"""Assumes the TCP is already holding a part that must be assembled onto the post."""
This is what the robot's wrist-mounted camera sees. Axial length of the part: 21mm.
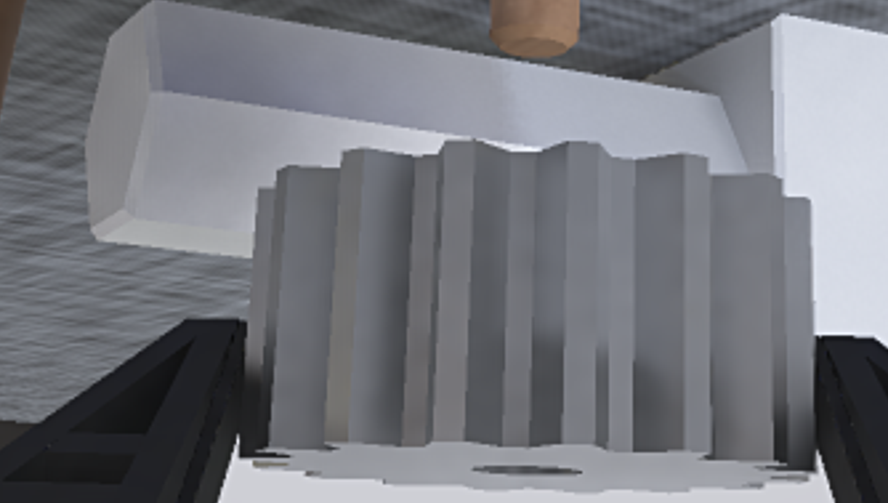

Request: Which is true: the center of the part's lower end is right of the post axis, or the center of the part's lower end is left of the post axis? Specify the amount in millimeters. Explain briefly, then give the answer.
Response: Leading end at x=533, y=207, post at x=533, y=47
Gap along the axis ≈ 13.9 mm
Pushed straight on, it lands at x=537, y=49
Its miss has a component of 3.6 px right
Scale that way ≈ 11.57 px/mm
Offset = 3.6 / 11.57 = 0.3 mm
=> Right, 0.3 mm
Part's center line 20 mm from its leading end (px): x=527, y=452
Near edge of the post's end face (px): x=534, y=37
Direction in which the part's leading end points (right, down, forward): [0.03, -0.94, 0.33]
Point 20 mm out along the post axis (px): x=528, y=279
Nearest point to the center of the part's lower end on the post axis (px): x=530, y=206
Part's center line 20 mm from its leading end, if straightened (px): x=528, y=452
